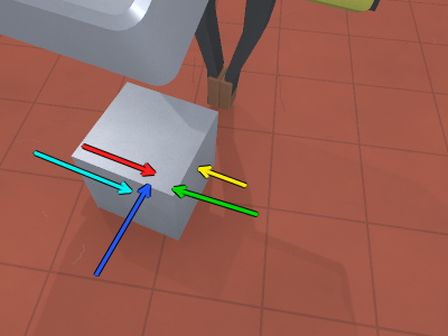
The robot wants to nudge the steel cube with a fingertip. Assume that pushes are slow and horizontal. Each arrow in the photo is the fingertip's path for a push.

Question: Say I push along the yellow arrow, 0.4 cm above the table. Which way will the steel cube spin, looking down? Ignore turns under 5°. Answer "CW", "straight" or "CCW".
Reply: CCW

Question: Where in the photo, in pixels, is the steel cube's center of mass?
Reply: (153, 162)

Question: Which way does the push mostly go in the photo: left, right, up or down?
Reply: left

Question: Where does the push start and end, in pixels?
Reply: From (245, 185) to (200, 168)
